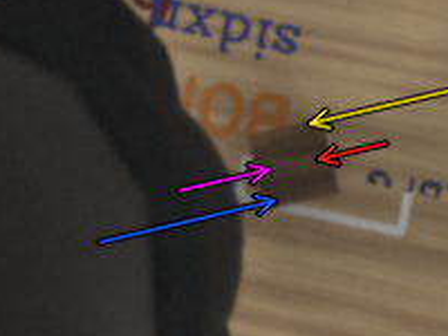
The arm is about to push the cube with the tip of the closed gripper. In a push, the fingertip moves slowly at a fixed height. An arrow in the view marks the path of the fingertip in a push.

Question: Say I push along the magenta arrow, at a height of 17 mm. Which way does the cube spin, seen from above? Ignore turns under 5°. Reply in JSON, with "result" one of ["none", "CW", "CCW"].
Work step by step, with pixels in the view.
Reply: The push goes from (179, 190) to (267, 169).
In the view, it goes mostly right.
The center of mass is at (293, 164).
The push's line passes through the center of mass.
Pushing right, through the center of mass, slides it with almost no turn.
Answer: {"result": "none"}
